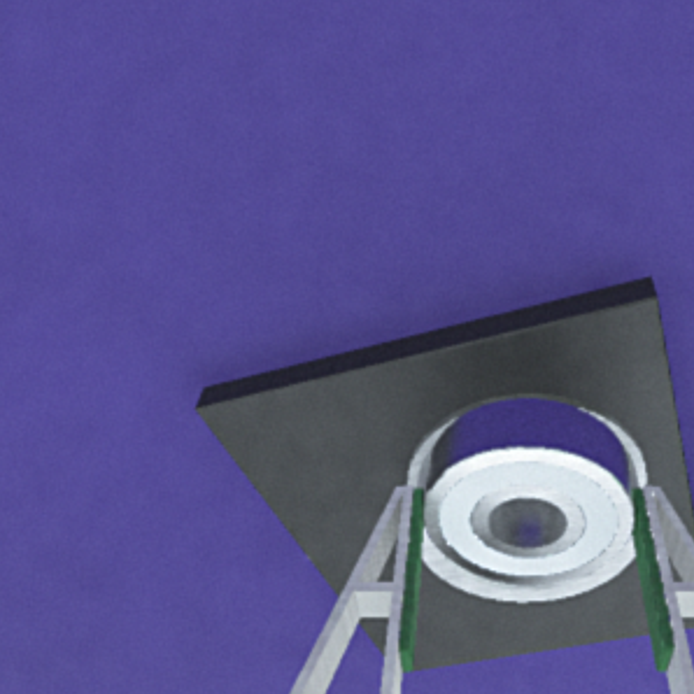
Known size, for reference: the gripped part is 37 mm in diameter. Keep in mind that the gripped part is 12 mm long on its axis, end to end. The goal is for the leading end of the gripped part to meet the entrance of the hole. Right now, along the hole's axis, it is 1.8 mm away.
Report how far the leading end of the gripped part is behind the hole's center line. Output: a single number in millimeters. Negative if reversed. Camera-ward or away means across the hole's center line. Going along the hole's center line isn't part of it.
-21

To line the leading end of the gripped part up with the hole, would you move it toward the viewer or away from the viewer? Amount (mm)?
away, 21 mm

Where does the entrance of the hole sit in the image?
(529, 536)

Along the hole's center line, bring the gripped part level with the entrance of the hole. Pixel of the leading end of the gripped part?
(528, 465)

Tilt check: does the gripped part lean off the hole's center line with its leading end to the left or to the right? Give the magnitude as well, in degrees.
right, 3.3°

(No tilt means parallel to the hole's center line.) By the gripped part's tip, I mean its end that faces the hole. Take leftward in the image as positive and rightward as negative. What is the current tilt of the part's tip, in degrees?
-3.3°

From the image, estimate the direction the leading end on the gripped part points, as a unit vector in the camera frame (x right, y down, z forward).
[0.06, -0.68, 0.73]

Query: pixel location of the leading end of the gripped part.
(528, 472)

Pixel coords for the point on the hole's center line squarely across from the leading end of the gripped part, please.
(529, 543)

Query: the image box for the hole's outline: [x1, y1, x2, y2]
[439, 476, 618, 588]
